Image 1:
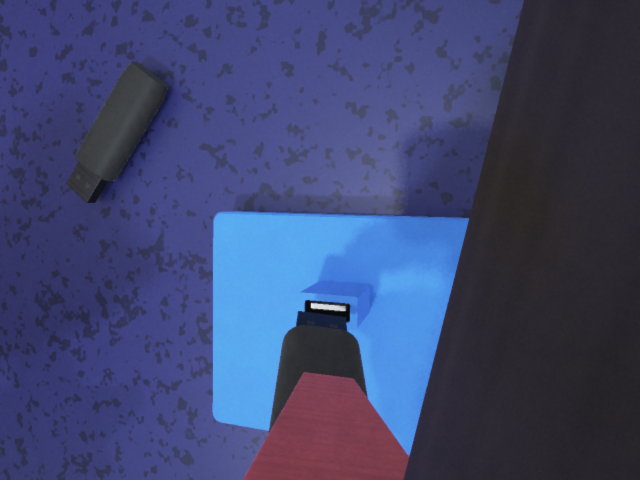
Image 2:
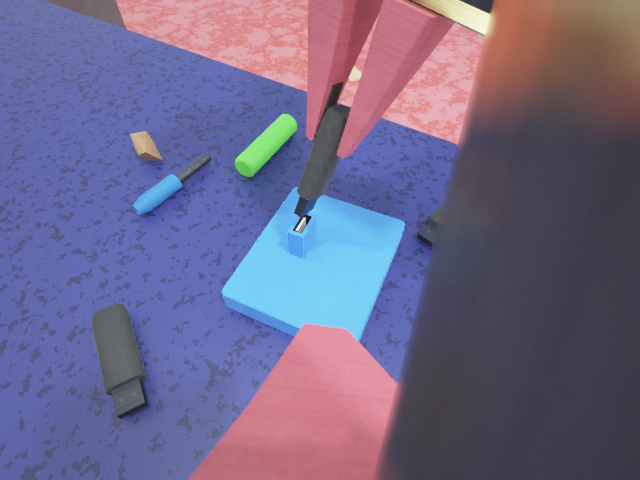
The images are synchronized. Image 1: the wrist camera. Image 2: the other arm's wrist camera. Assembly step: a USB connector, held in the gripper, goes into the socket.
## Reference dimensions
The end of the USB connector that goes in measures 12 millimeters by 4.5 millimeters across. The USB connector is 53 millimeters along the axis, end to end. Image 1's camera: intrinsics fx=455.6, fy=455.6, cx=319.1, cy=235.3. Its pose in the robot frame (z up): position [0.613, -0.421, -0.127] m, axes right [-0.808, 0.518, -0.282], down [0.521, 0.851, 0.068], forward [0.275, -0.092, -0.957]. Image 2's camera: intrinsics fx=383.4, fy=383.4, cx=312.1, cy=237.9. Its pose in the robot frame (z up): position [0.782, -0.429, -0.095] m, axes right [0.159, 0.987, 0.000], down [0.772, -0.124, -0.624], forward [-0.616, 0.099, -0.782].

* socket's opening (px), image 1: [327, 311]
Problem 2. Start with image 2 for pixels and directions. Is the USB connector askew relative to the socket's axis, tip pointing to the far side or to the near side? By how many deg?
near side, 9.3°
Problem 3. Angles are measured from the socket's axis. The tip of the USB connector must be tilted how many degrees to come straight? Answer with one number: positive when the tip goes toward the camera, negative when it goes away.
-9.3°
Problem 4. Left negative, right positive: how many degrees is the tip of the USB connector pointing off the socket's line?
-18.3°
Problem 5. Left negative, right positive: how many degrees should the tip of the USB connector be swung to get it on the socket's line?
18.3°
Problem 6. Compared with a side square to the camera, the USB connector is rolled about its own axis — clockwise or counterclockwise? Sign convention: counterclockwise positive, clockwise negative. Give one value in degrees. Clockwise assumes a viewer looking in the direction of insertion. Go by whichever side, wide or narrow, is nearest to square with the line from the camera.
-20.6
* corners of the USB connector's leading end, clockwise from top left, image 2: [293, 213], [306, 204], [313, 208], [300, 218]
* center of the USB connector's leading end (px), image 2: [303, 210]
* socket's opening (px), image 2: [302, 223]
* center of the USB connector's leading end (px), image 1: [320, 321]
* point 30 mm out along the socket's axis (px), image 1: [287, 344]
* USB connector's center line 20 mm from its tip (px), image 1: [320, 366]
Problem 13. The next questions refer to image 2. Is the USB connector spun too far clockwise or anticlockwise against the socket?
clockwise
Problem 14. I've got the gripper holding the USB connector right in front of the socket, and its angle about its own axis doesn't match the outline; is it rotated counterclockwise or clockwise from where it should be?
It's rotated 9.1° clockwise from where it should be.
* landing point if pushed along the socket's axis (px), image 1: [329, 313]
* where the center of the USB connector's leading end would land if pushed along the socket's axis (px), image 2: [304, 222]
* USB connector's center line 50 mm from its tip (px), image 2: [339, 118]
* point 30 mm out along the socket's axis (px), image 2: [300, 179]
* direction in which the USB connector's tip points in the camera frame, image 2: [-0.31, 0.71, 0.63]
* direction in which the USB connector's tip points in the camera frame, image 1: [0.00, -0.29, 0.96]
